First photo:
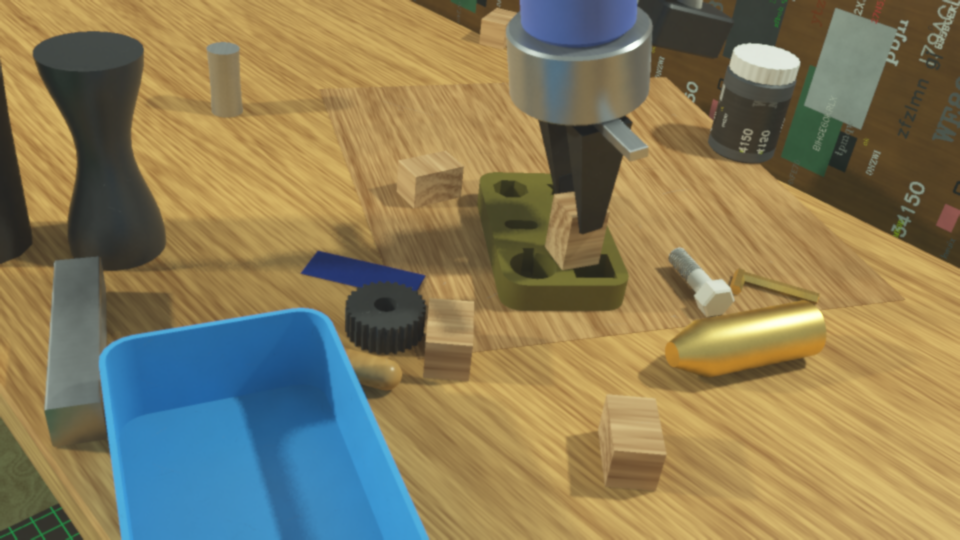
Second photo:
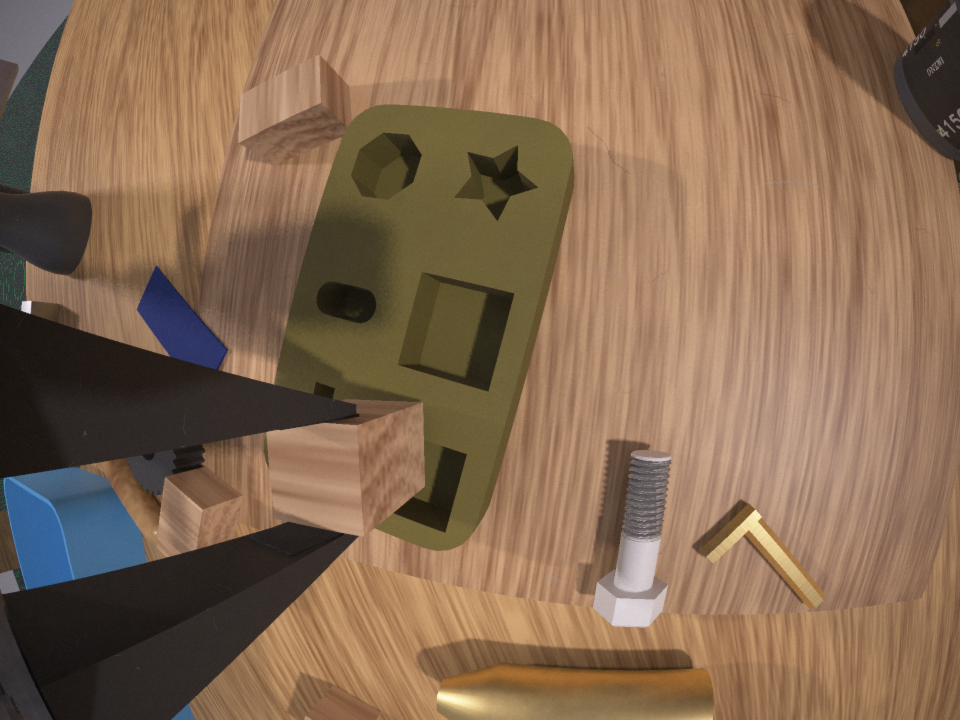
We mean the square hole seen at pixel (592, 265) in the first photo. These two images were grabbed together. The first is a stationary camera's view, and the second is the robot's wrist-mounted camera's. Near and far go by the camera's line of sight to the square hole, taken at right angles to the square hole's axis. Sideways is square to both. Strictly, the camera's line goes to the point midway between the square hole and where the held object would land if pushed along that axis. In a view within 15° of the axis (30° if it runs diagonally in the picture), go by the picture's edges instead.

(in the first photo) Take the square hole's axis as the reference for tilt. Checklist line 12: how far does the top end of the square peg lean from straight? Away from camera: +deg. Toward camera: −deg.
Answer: -2°

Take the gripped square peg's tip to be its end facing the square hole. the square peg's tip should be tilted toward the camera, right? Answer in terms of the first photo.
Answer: yes

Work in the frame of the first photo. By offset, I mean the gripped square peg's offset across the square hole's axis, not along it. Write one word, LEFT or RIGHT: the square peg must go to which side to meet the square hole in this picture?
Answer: RIGHT

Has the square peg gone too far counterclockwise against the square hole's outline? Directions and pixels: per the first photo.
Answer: Yes

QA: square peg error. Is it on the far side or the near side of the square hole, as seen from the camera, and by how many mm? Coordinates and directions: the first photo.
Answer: Far side, 4 mm

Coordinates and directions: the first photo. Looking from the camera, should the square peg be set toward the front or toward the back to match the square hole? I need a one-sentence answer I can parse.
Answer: It should be set toward the front.

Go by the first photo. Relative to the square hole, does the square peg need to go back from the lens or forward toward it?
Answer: Forward toward the lens, 4 mm.
